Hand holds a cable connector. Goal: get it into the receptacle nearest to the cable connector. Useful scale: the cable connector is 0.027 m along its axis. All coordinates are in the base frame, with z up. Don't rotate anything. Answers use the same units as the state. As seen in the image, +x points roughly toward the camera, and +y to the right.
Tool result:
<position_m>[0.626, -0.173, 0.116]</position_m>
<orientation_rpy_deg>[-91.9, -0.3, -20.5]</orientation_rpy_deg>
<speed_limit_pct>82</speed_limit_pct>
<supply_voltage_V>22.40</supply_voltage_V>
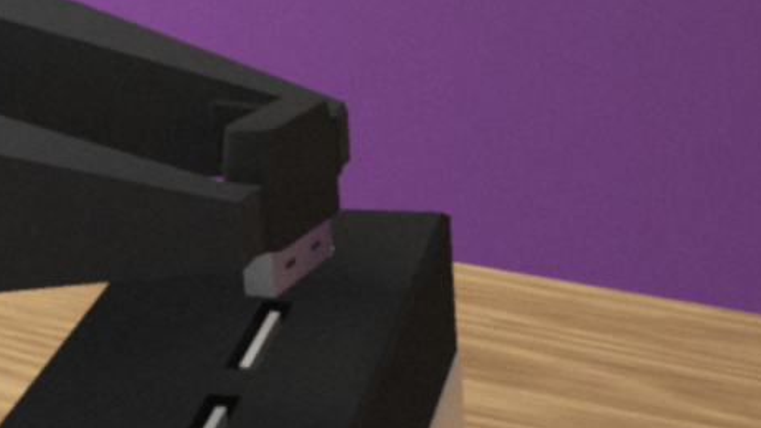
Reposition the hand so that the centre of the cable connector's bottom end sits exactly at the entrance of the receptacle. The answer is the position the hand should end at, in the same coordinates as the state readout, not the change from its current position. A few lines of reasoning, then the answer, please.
Now at [0.626, -0.173, 0.116]
Move by [0.001, -0.006, -0.010]
x: 0.626 + 0.001 = 0.627
y: -0.173 - 0.006 = -0.179
z: 0.116 - 0.010 = 0.106
Final answer: [0.627, -0.179, 0.106]
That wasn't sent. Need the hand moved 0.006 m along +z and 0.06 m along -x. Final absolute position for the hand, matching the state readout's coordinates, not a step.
[0.566, -0.173, 0.122]
